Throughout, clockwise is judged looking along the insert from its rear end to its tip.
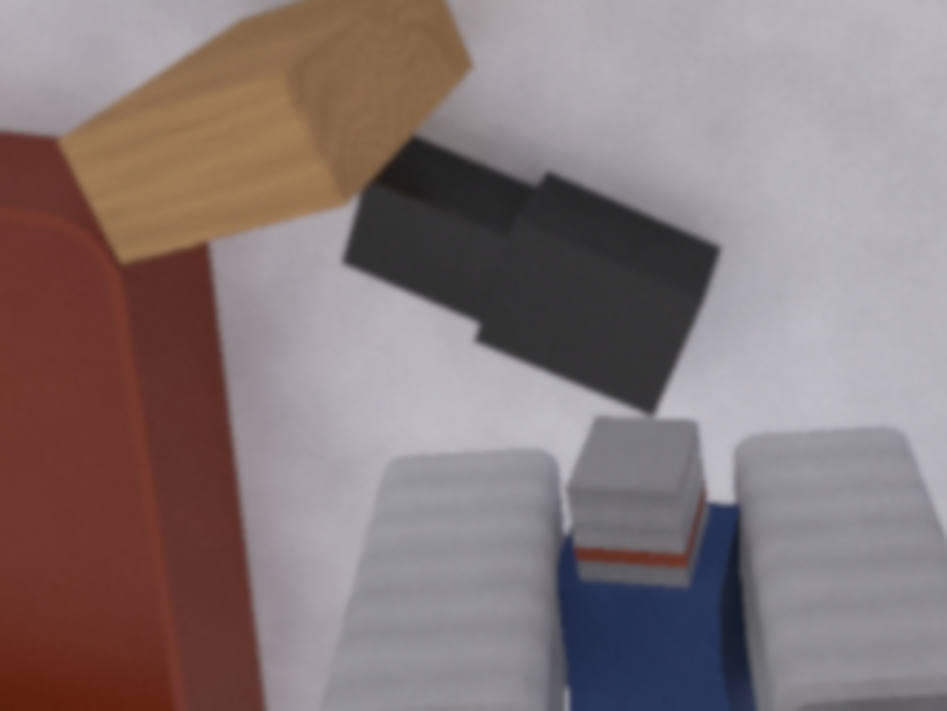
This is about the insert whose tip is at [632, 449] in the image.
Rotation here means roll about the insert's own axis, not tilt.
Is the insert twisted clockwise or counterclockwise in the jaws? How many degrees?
counterclockwise, 15°

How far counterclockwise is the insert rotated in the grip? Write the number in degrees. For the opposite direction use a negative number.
+15
